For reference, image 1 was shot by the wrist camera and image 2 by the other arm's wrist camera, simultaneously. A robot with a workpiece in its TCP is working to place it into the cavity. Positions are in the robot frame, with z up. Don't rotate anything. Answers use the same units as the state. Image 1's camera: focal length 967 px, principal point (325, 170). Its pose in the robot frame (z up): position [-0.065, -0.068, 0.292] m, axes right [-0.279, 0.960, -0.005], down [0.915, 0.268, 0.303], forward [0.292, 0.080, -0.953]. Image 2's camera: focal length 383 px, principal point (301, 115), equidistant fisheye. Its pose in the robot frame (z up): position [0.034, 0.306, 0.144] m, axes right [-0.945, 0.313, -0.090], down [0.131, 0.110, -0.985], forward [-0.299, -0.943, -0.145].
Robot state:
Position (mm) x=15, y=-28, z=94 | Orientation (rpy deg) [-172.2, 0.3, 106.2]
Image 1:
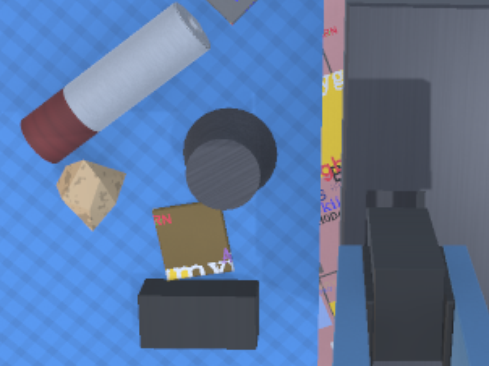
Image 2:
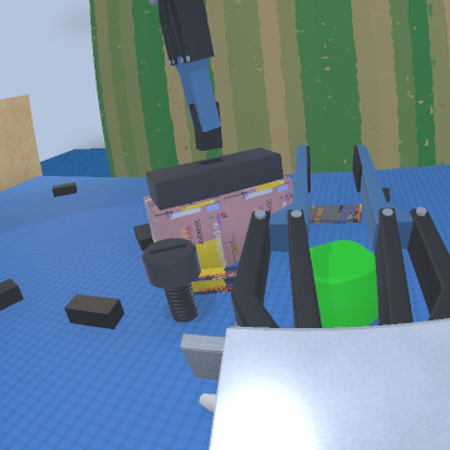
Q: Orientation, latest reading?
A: [-172.2, 0.3, 106.2]
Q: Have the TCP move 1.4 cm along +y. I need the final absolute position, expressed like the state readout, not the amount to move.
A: x=15, y=-14, z=94
